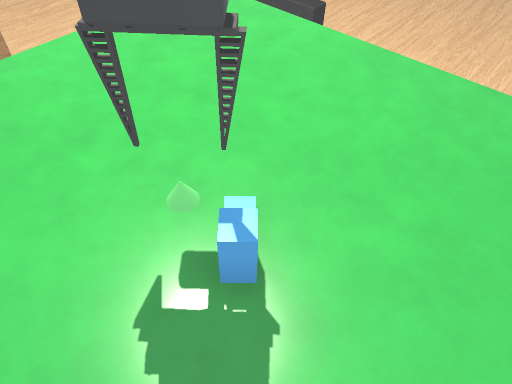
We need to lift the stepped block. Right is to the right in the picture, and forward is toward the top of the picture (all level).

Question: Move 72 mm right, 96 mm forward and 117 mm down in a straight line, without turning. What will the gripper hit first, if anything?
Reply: Nothing
